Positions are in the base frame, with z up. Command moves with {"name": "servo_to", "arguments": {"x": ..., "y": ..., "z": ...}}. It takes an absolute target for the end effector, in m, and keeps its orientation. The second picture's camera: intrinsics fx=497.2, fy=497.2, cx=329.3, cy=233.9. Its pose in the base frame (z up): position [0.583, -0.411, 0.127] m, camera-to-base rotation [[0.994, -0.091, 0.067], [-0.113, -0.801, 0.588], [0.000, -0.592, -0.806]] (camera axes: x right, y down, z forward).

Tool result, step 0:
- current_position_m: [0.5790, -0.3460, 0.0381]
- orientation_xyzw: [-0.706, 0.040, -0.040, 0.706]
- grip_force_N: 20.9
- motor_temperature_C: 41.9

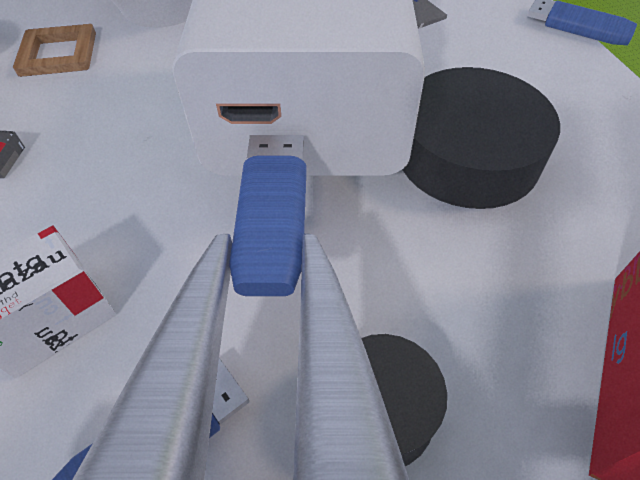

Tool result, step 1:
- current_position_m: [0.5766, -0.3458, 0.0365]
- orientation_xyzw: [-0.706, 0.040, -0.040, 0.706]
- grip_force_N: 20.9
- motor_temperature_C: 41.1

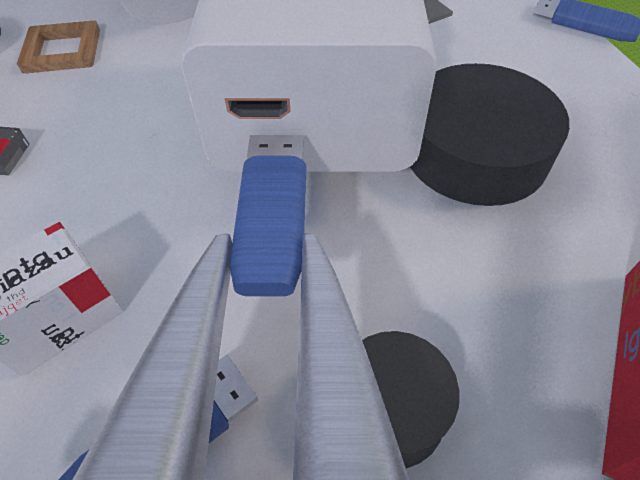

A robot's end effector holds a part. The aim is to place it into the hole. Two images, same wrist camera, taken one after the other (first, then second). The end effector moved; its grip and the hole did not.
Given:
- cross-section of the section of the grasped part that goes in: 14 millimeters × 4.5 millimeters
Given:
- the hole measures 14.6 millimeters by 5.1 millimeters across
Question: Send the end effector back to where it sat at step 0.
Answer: {"name": "servo_to", "arguments": {"x": 0.5790, "y": -0.3460, "z": 0.0381}}
